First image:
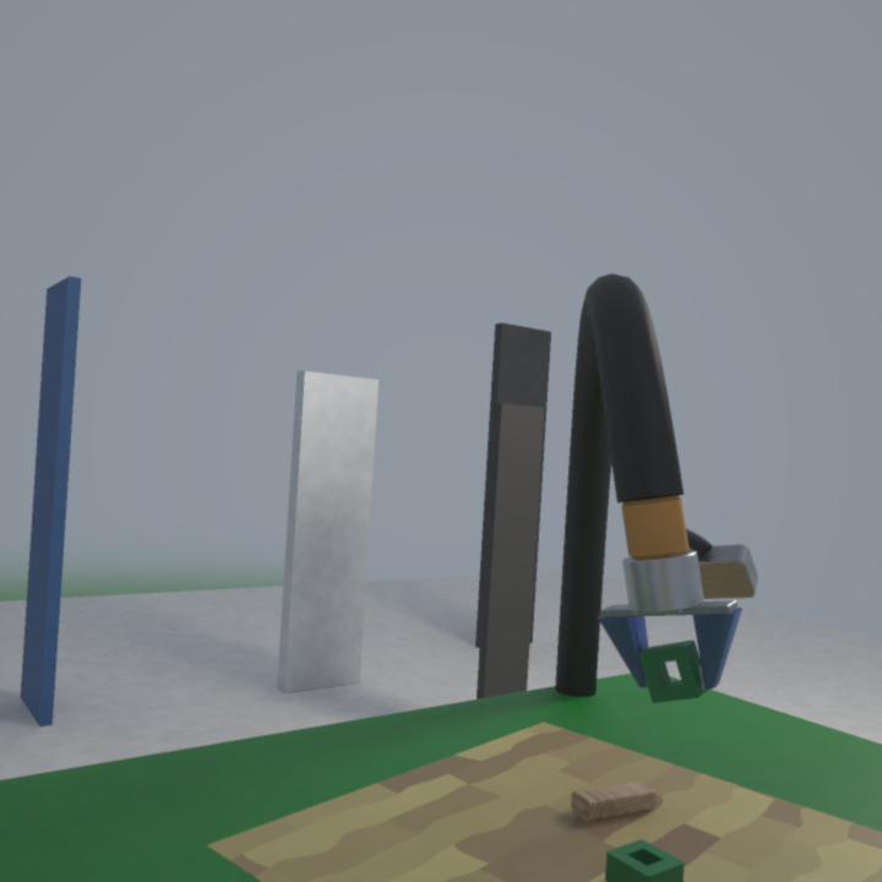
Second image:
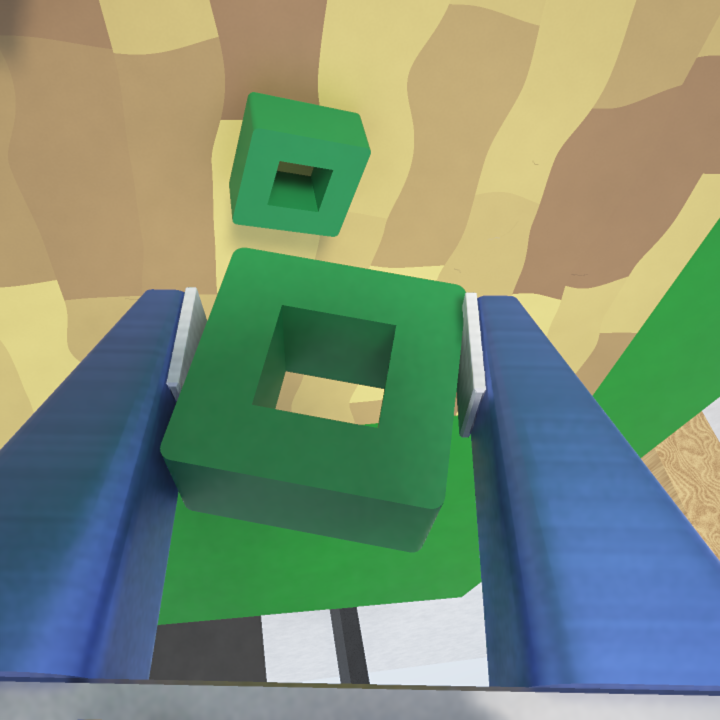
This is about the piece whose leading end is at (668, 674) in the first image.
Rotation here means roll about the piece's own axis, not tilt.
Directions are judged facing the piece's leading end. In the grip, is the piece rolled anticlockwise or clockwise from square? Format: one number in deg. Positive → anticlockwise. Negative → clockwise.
8.8
